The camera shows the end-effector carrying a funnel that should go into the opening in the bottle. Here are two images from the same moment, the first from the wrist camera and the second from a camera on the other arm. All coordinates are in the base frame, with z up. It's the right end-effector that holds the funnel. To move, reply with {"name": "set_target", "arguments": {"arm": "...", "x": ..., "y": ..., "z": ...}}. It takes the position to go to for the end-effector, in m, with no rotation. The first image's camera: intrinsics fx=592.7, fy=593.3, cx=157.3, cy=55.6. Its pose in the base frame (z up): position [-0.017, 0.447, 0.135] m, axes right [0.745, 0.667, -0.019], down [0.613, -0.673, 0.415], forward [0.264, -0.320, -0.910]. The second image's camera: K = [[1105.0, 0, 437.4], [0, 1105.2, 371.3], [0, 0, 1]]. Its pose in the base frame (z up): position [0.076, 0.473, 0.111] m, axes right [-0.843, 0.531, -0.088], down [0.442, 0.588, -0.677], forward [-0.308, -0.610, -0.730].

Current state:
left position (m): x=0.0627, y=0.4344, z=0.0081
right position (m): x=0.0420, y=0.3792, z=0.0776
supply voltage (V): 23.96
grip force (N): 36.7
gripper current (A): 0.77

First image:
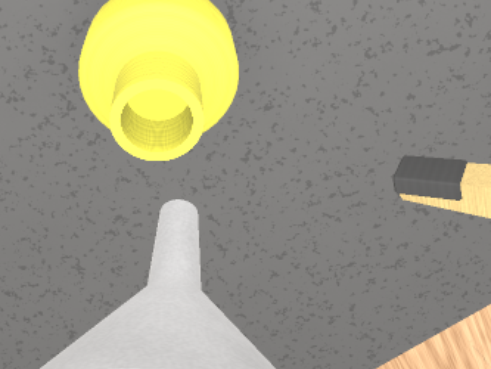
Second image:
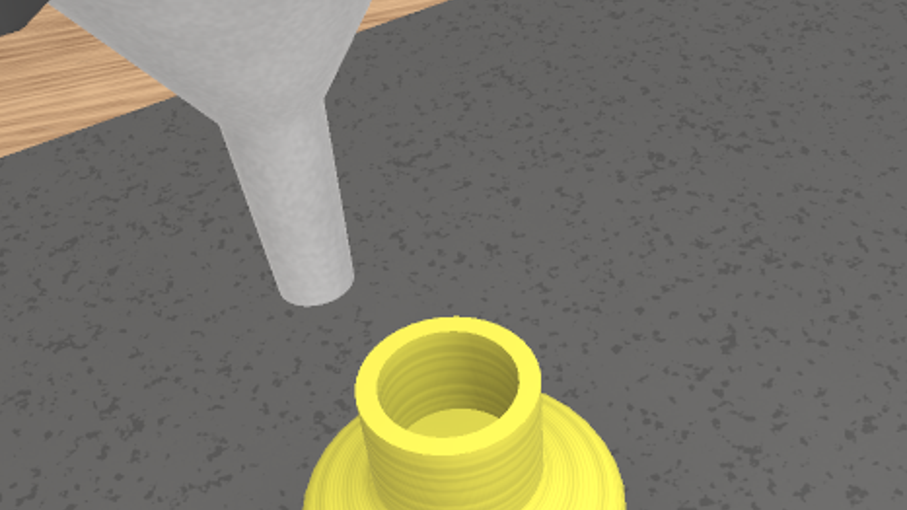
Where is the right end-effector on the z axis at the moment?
0.0776

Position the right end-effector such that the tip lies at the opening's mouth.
{"name": "set_target", "arguments": {"arm": "right", "x": 0.0296, "y": 0.3847, "z": 0.0571}}
